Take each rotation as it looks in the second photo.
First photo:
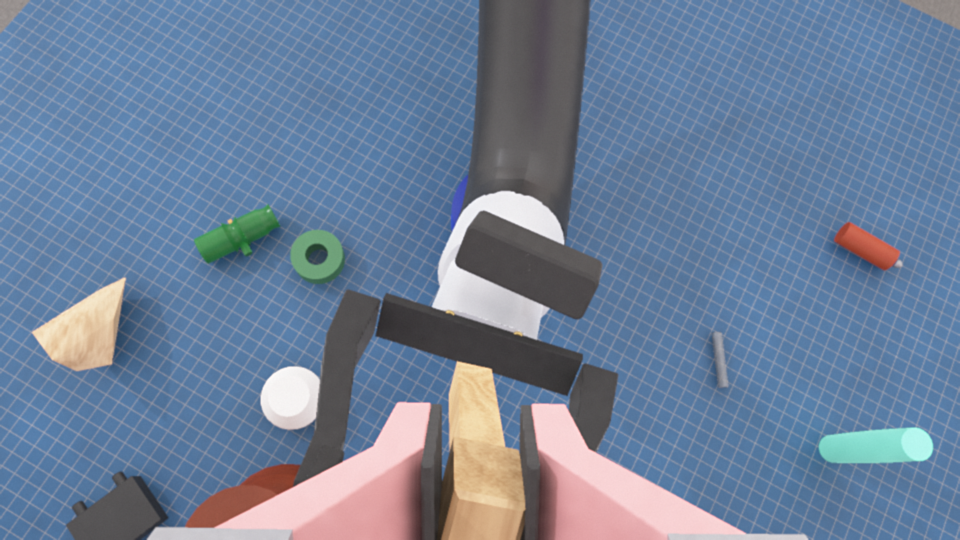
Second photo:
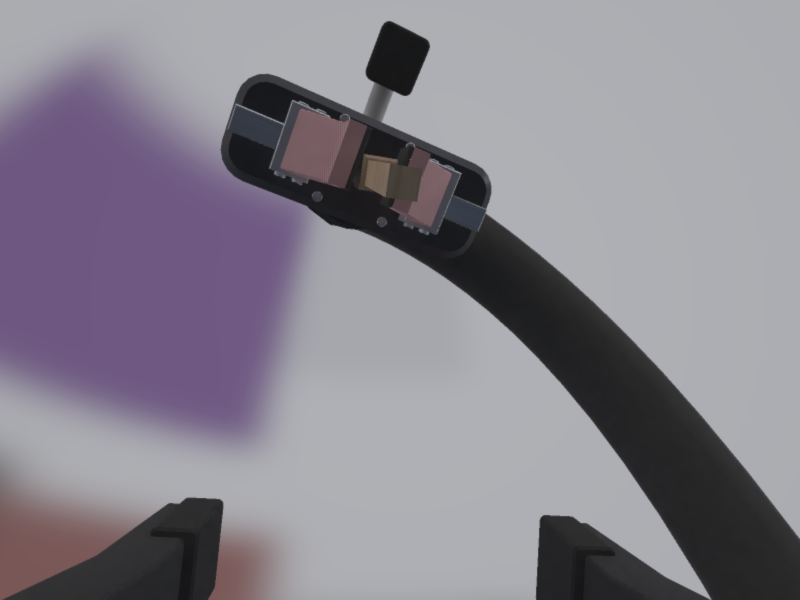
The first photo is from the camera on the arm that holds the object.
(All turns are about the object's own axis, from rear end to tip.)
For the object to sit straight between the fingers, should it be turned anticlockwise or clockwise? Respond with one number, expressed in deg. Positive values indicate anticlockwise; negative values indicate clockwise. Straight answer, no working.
-13
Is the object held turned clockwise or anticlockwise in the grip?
Anticlockwise
